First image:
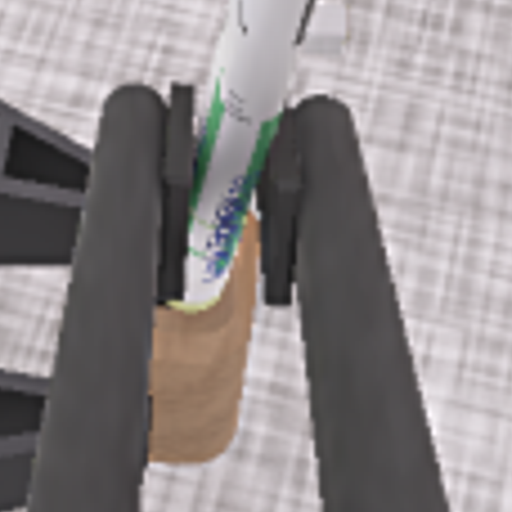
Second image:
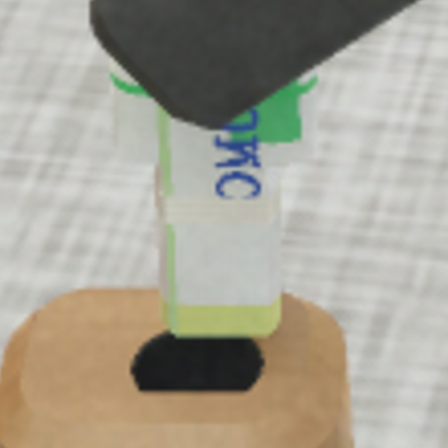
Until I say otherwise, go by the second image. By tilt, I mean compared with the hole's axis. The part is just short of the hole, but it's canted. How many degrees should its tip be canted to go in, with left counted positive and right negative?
-4°
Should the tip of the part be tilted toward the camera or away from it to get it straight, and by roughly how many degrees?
Away from the camera, 5°
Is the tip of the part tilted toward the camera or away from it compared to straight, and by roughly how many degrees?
Toward the camera, 5°
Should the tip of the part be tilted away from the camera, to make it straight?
Yes
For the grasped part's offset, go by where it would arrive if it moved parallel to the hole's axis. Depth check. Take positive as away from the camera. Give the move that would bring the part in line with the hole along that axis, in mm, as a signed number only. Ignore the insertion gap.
-2
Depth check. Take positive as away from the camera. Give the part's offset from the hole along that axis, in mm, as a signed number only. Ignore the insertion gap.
+2
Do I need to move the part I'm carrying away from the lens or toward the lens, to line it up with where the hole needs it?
I need to move it toward the lens.
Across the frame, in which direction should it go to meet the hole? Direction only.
left
